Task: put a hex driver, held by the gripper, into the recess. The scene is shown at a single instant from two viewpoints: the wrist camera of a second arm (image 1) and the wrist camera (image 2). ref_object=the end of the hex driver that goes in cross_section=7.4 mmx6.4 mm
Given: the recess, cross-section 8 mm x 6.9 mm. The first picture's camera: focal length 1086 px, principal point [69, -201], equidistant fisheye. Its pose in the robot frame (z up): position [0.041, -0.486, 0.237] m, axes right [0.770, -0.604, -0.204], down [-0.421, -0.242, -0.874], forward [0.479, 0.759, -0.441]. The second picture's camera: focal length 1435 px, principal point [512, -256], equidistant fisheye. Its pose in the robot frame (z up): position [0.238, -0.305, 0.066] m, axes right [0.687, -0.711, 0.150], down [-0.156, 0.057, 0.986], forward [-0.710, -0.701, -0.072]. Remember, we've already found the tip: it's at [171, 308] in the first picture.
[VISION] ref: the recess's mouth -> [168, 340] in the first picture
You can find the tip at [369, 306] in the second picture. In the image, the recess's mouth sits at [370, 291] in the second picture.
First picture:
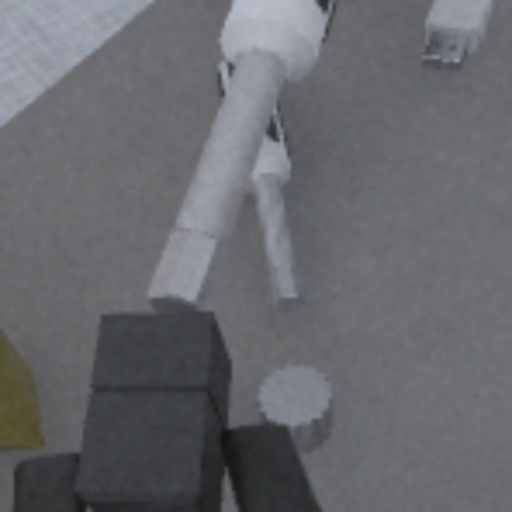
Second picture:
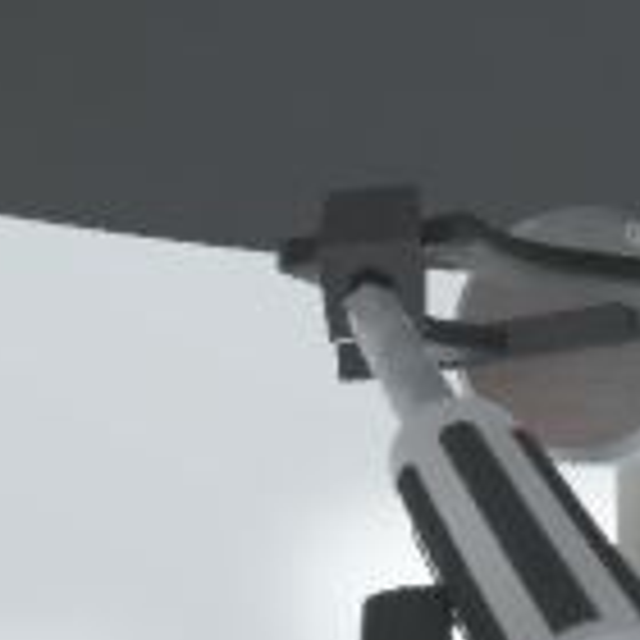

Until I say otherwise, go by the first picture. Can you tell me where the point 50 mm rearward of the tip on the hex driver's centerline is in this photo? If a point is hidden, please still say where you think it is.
[276, 25]
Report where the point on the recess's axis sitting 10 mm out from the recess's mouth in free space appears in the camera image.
[175, 272]
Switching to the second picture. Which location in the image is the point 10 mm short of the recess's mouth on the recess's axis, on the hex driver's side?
[367, 321]
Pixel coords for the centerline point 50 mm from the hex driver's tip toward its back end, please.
[468, 479]
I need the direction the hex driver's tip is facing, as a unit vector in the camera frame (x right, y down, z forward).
[-0.29, 0.00, 0.96]
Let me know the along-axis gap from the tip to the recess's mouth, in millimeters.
4.5 mm
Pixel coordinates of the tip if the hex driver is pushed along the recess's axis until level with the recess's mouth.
[371, 292]
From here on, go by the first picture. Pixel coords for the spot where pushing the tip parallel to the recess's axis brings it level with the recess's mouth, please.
[168, 339]
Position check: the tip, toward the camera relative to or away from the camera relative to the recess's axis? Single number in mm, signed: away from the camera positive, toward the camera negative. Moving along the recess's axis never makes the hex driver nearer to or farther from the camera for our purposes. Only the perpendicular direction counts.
-0.2
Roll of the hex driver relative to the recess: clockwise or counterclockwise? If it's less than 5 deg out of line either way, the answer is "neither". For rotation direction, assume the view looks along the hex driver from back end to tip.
neither
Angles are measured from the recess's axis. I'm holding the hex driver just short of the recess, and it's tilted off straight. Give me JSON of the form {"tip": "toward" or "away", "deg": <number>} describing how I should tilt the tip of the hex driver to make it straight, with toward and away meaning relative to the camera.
{"tip": "toward", "deg": 3}
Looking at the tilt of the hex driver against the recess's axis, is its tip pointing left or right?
Left
